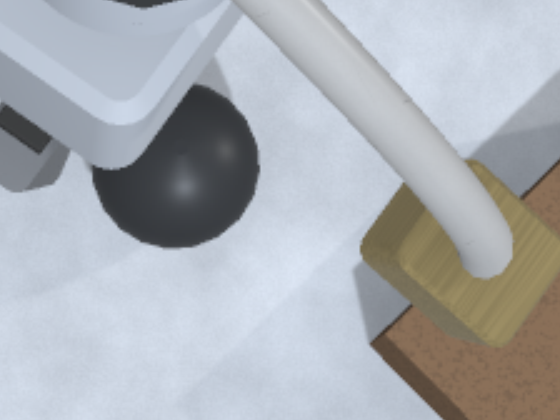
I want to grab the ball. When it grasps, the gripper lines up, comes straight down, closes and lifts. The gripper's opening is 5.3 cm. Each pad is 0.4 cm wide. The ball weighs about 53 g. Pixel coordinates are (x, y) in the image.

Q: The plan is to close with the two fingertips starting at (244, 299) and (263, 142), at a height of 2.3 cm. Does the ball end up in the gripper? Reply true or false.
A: false
